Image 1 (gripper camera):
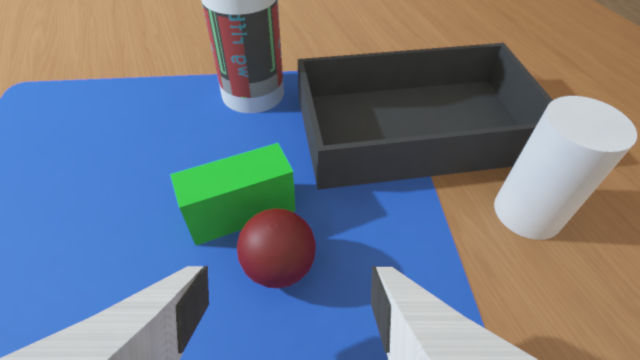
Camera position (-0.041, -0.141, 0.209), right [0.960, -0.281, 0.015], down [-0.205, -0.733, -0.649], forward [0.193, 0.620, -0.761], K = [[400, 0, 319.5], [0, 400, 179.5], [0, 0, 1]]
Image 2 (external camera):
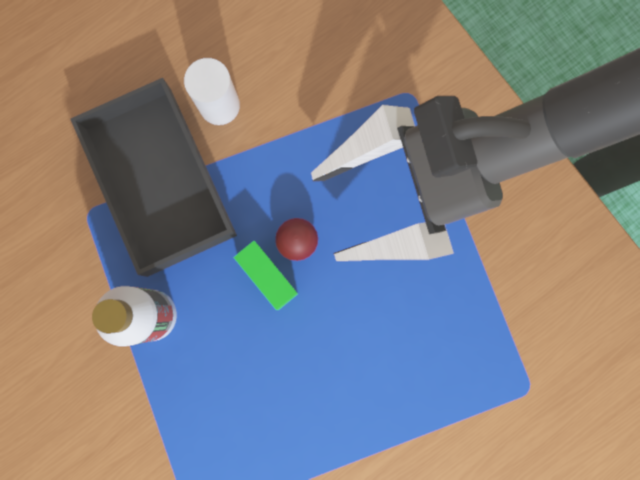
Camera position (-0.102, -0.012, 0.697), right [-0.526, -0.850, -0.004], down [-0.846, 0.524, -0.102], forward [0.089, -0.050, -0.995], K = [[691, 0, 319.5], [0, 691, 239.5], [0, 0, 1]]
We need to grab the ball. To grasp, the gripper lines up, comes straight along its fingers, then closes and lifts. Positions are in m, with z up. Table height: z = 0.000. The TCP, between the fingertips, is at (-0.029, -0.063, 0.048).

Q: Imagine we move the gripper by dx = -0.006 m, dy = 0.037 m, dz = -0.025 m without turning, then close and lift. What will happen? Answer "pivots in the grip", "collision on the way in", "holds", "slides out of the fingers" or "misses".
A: holds

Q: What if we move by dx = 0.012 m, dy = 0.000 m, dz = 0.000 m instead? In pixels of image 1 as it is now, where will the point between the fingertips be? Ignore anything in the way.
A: (316, 278)

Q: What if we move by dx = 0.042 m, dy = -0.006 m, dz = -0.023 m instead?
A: (379, 294)

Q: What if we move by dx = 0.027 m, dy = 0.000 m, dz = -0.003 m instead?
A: (349, 273)

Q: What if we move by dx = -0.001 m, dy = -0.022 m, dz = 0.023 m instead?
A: (298, 311)
